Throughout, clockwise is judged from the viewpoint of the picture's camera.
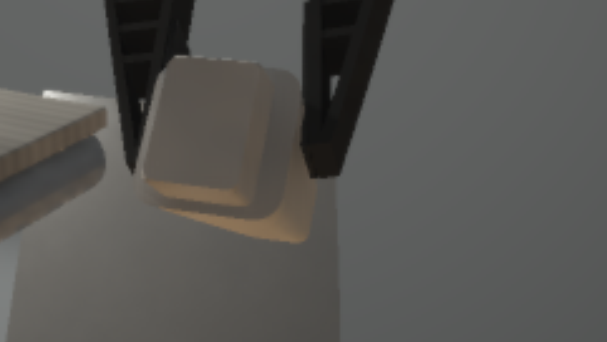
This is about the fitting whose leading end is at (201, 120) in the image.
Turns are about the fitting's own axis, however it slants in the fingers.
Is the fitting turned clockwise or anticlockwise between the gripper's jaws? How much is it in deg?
Clockwise, 12.4 deg
